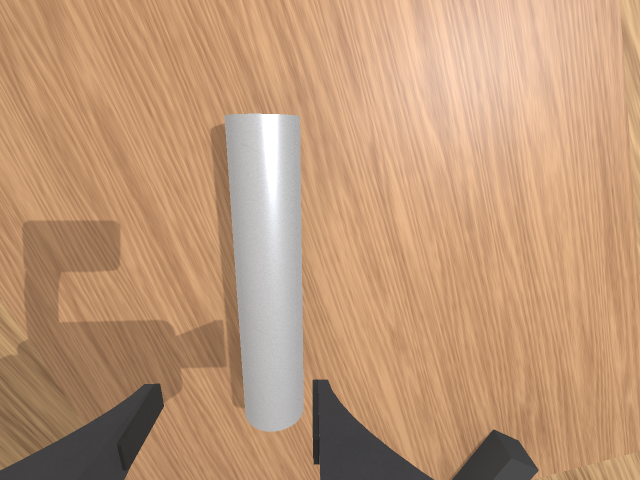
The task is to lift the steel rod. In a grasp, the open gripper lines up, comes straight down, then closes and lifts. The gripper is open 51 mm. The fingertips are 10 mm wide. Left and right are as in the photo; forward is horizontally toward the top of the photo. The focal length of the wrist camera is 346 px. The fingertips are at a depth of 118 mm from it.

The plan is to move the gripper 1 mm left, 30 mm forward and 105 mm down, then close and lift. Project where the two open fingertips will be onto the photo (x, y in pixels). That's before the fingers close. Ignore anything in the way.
[226, 229] and [310, 228]

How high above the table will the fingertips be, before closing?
13 mm

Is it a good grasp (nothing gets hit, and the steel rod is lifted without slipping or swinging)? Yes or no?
No
